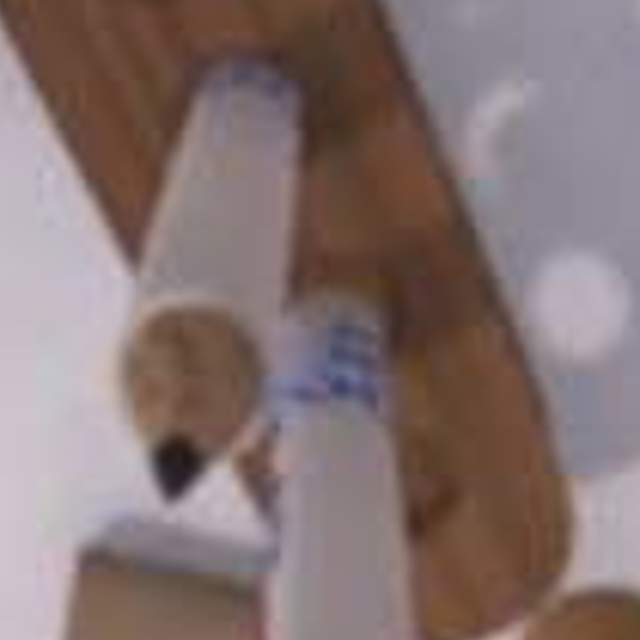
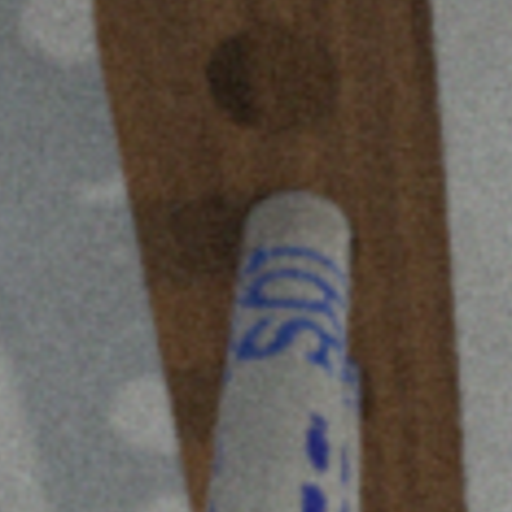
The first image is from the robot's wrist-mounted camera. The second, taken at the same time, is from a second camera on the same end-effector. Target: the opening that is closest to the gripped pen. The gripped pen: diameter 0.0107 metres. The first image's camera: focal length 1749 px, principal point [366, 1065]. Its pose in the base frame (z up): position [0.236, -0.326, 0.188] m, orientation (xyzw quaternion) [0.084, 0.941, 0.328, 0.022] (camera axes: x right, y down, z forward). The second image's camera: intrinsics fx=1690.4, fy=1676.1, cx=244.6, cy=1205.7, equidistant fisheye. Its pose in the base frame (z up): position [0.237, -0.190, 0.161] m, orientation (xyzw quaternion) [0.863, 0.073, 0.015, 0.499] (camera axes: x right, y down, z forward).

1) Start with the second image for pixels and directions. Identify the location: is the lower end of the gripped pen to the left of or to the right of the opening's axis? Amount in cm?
0.07 cm right
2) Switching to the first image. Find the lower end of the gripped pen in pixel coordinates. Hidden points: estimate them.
[331, 340]
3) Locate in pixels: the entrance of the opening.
[331, 319]
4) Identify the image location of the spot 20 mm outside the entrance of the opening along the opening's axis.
[331, 380]
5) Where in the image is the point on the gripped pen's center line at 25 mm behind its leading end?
[333, 420]
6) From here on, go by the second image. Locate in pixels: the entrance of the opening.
[290, 246]
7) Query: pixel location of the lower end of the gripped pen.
[297, 231]
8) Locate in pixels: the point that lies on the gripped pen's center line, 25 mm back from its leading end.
[287, 345]
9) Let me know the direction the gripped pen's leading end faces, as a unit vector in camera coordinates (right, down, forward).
[0.06, -0.86, 0.50]
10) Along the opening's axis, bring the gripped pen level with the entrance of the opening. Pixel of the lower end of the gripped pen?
[297, 230]
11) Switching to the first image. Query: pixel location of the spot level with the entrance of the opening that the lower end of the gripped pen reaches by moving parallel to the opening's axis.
[331, 339]
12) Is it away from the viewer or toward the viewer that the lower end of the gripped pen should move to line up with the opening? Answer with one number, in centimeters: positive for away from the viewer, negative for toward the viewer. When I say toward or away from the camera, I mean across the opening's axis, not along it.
-0.21
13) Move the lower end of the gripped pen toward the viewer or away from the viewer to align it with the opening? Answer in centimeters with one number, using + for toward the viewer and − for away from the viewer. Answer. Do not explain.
0.21
